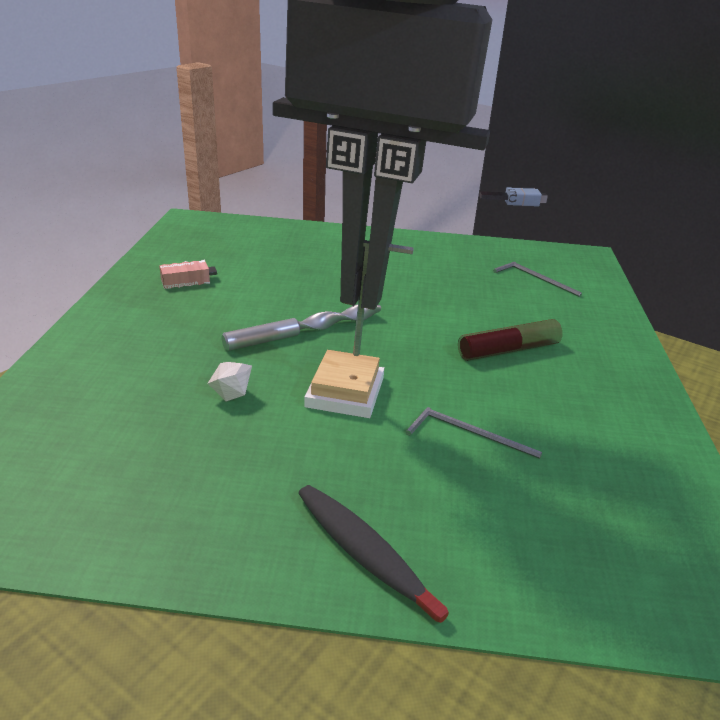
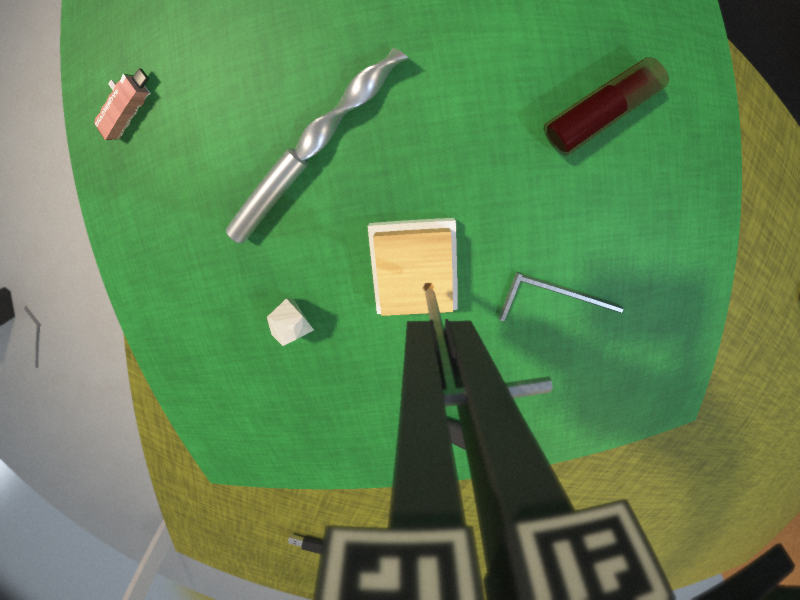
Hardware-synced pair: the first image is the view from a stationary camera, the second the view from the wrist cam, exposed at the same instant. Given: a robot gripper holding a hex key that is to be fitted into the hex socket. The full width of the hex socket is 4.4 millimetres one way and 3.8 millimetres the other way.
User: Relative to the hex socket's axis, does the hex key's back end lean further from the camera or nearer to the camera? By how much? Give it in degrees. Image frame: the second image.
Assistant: nearer, 1°
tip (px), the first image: (356, 354)
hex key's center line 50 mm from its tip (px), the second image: (446, 370)
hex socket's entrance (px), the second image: (428, 287)
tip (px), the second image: (429, 292)
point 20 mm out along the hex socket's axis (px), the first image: (355, 343)
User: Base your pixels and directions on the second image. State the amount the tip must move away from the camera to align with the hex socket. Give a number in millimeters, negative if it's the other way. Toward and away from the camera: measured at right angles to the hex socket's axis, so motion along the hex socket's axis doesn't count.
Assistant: 2.7
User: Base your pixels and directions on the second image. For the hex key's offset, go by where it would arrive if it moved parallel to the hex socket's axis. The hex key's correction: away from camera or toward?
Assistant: Away from the camera.
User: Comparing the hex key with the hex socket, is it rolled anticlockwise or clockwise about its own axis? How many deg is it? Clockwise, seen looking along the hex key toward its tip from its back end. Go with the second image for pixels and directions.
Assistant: Can't tell exactly from this view: somewhere between 15° clockwise and 14° anticlockwise. I'd look again from closer, or from another side.
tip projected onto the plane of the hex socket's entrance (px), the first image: (355, 374)
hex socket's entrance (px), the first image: (353, 376)
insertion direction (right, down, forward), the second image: [0.04, -0.39, 0.92]
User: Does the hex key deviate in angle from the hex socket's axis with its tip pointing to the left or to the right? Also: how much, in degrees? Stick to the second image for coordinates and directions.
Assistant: left, 2°
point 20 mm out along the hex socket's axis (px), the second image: (430, 309)
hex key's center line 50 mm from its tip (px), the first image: (365, 264)
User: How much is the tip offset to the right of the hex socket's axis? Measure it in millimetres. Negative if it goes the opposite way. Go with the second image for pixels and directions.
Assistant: 0.3
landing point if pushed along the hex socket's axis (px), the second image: (428, 281)
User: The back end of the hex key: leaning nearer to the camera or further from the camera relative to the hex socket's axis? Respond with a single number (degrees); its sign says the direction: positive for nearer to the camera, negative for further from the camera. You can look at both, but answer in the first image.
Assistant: -1
